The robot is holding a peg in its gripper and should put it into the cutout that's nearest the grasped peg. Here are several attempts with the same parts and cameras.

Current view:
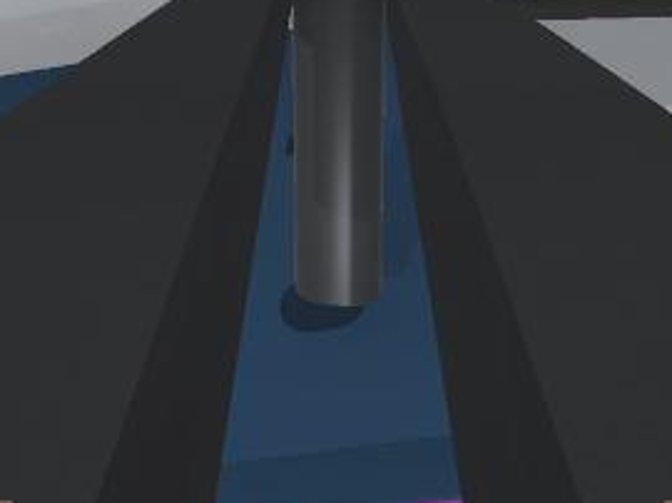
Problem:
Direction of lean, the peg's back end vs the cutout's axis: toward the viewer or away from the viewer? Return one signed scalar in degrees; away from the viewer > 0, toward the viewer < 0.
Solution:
18
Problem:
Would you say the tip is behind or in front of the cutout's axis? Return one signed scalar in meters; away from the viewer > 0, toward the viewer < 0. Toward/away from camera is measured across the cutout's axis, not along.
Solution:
-0.002
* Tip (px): [338, 286]

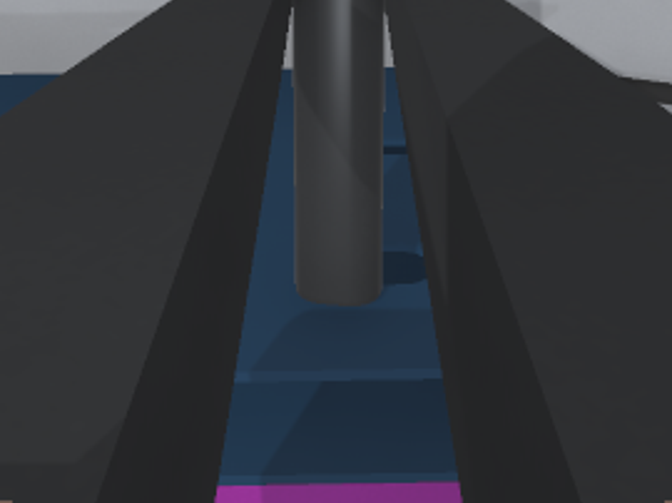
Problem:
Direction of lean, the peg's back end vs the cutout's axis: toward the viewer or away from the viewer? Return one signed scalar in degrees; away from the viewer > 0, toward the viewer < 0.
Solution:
5
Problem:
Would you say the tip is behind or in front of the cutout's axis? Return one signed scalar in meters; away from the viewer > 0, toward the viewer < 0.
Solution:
-0.006
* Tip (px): [338, 286]

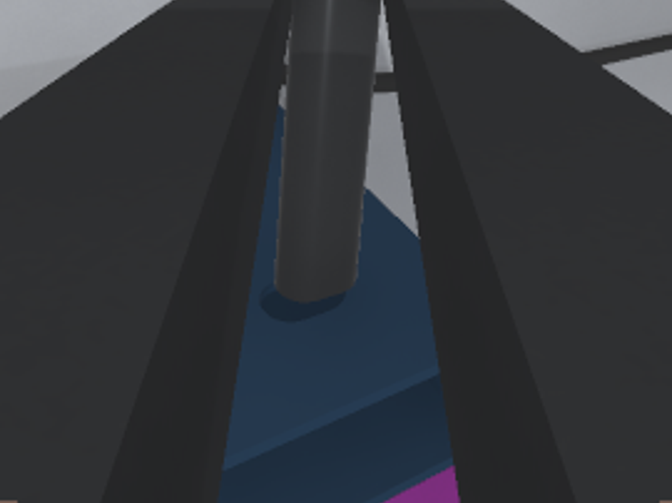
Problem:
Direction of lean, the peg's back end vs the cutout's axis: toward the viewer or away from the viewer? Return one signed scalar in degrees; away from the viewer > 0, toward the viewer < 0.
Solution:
1
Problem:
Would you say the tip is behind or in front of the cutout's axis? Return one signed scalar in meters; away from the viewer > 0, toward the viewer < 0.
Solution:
0.000
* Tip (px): [315, 278]

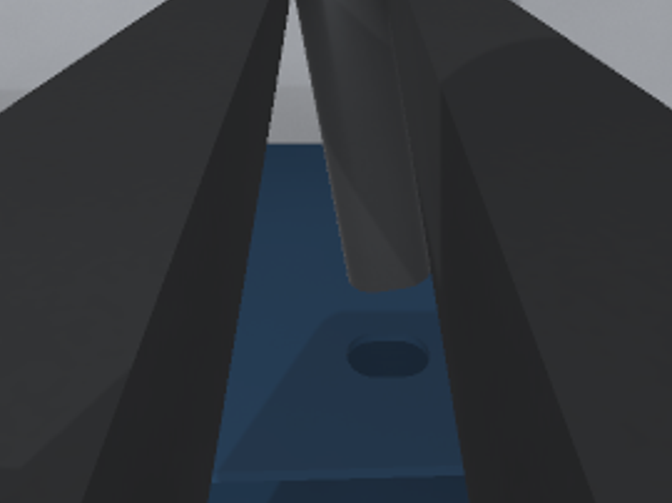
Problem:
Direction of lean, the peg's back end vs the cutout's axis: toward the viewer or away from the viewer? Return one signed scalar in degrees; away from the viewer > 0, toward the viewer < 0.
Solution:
-1
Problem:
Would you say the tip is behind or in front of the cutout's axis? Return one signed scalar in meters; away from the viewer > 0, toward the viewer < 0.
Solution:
-0.004
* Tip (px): [389, 270]

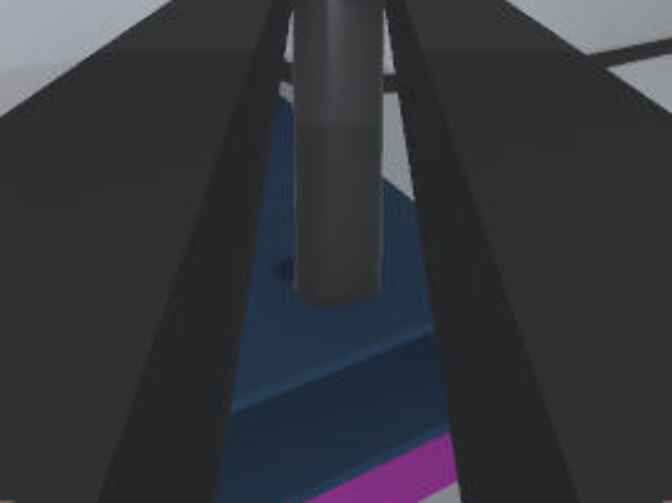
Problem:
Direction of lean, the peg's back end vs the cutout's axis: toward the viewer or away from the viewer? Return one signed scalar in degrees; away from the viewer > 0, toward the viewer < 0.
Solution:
0
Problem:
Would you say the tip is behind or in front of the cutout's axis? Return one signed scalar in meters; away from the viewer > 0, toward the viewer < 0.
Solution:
-0.007
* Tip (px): [338, 286]
